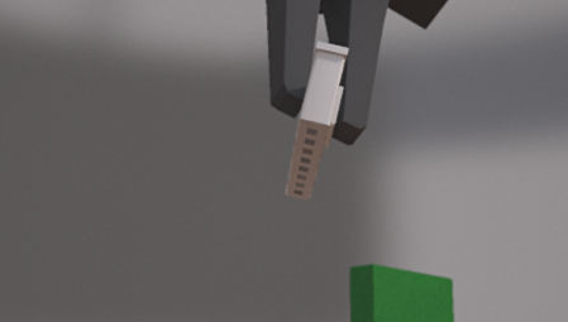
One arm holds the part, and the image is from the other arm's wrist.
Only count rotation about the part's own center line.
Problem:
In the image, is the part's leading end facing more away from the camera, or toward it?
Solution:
Toward

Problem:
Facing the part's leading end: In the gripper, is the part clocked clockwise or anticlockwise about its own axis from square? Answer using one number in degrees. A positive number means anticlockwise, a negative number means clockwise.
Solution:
20

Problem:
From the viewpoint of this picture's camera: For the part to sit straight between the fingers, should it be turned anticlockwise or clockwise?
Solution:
Clockwise

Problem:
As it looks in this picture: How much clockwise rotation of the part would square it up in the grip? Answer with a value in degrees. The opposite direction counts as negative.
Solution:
20

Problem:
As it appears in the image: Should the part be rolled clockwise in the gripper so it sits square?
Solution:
Yes
